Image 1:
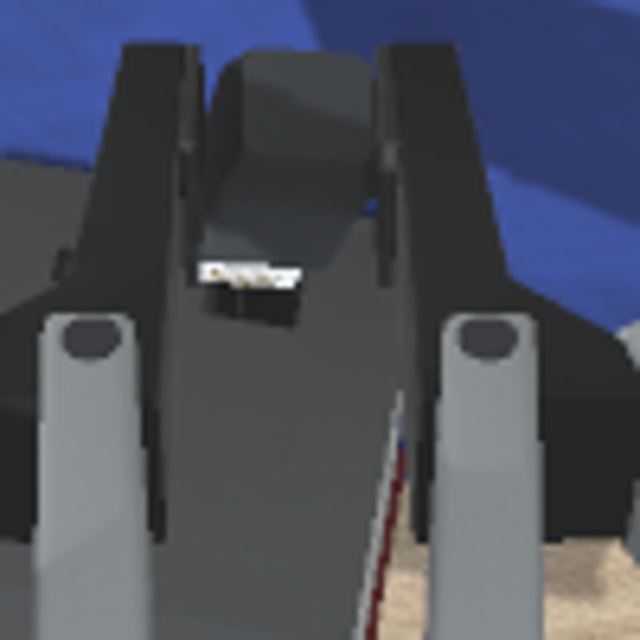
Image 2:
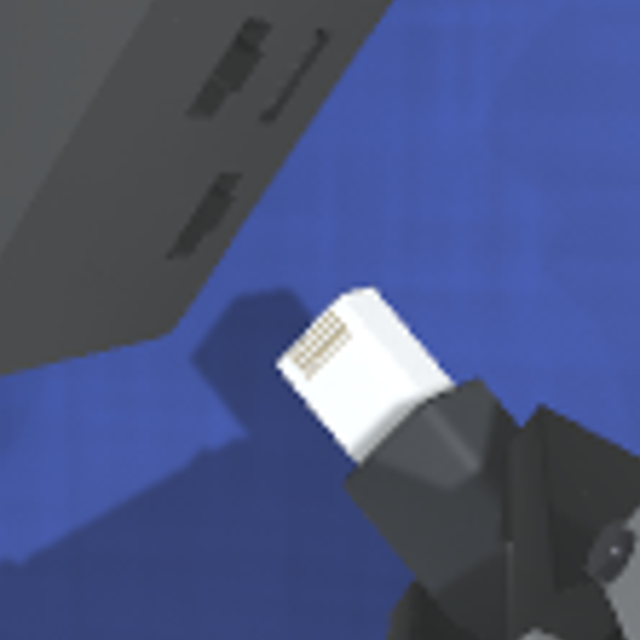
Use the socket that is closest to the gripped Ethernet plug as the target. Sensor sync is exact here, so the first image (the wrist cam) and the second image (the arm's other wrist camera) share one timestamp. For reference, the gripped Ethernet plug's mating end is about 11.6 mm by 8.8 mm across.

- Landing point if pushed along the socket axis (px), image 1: x=246, y=331
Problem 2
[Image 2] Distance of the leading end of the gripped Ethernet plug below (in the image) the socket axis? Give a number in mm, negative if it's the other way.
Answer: +1.5
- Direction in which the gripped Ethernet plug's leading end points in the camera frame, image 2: [-0.64, -0.77, 0.03]
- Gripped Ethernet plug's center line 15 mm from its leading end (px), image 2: x=409, y=429
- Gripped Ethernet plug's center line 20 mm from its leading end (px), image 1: x=271, y=187
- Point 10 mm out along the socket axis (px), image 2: x=270, y=266
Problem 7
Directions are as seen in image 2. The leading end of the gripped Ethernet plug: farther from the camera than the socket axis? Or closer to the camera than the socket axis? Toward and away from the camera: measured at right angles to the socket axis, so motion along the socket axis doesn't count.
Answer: Closer
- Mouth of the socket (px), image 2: x=204, y=215
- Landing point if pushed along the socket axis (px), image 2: x=186, y=217
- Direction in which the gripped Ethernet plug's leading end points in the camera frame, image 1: [-0.18, 0.40, 0.90]
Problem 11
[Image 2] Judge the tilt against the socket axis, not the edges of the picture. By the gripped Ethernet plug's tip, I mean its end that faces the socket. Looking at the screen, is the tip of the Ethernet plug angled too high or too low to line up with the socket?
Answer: Too high
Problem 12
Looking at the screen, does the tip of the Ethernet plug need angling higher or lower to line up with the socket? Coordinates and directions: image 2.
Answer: Lower
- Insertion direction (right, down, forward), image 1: [0.01, 0.50, 0.87]
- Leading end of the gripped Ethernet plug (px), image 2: x=323, y=324
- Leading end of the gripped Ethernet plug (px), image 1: x=241, y=257
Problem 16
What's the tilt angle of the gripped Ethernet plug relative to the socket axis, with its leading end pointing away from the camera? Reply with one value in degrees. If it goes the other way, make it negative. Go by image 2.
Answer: 0
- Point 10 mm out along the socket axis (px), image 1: x=250, y=260
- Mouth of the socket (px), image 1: x=252, y=296
